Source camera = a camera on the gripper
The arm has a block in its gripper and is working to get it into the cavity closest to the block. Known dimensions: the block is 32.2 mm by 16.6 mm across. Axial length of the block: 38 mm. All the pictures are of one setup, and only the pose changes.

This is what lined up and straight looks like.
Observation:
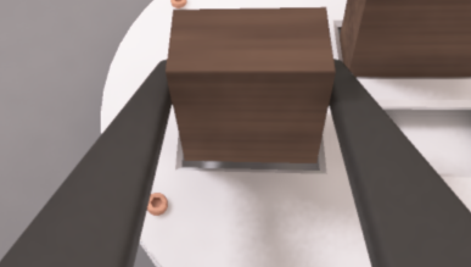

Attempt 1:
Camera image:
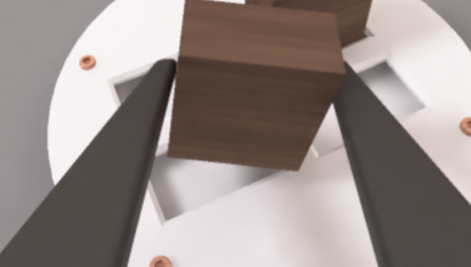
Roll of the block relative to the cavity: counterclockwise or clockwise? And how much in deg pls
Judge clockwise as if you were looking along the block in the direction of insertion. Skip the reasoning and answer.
26° clockwise
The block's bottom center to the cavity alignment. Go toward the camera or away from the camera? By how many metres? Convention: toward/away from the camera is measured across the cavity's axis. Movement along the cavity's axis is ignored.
0.0026 m toward
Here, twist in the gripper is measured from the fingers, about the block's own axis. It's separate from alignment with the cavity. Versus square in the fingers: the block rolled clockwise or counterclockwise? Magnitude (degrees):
0°
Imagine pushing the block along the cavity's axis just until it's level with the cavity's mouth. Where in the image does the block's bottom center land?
(233, 151)
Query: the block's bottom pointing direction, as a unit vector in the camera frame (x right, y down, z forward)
[-0.08, 0.68, 0.73]

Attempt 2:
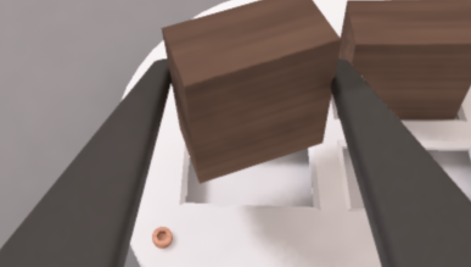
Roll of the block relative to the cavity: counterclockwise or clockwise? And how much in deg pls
21° counterclockwise
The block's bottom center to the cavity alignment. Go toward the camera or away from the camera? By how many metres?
0.0008 m toward
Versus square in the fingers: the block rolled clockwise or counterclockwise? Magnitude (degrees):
21° counterclockwise
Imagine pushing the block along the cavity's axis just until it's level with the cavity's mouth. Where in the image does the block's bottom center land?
(249, 168)
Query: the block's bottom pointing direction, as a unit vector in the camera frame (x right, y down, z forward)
[0.10, 0.68, 0.72]
